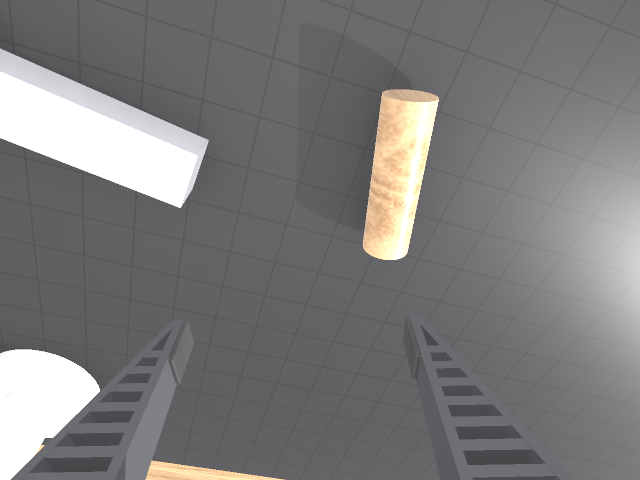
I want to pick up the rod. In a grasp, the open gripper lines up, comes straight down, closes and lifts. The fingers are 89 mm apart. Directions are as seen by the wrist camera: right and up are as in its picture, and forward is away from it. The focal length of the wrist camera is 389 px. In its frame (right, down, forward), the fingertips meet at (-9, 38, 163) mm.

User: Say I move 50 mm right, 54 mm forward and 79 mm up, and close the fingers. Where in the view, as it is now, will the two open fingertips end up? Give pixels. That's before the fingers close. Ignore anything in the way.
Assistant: (313, 167) and (472, 164)

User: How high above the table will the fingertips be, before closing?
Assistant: 6 mm

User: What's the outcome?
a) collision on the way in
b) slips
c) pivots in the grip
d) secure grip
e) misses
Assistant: d
